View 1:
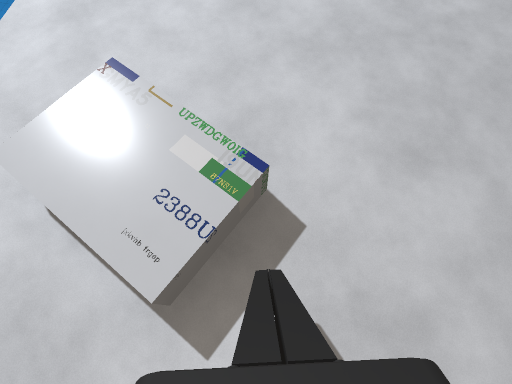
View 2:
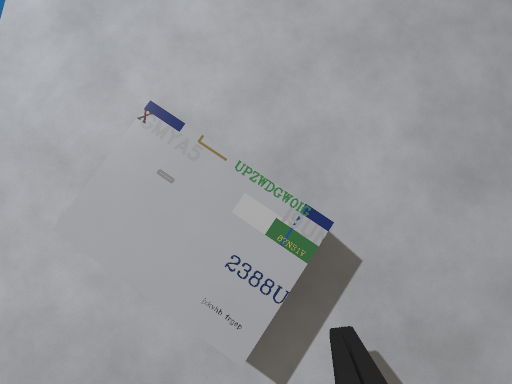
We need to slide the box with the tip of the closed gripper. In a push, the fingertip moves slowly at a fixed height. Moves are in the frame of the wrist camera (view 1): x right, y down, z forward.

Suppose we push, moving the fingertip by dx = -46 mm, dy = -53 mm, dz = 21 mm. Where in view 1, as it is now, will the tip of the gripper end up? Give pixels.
(197, 186)

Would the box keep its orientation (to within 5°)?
No
